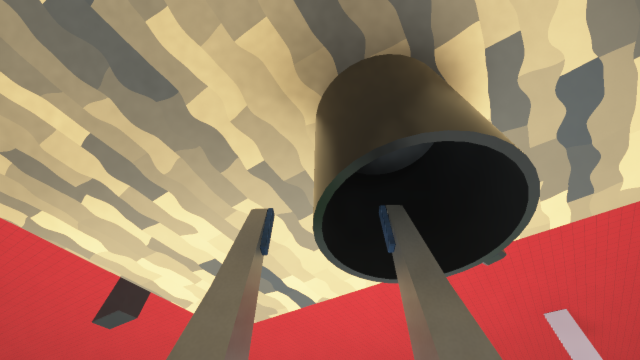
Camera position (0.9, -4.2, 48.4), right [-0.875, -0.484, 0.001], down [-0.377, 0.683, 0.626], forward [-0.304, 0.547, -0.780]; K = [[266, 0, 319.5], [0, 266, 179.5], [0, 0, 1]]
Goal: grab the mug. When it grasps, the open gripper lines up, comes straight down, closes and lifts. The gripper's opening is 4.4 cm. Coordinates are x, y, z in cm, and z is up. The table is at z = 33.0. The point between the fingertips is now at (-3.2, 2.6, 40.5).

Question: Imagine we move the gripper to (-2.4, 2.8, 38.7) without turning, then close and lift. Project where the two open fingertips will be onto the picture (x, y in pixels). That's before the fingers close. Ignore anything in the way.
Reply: (262, 180) and (356, 177)

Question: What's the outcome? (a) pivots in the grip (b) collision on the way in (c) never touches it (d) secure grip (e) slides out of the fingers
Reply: d
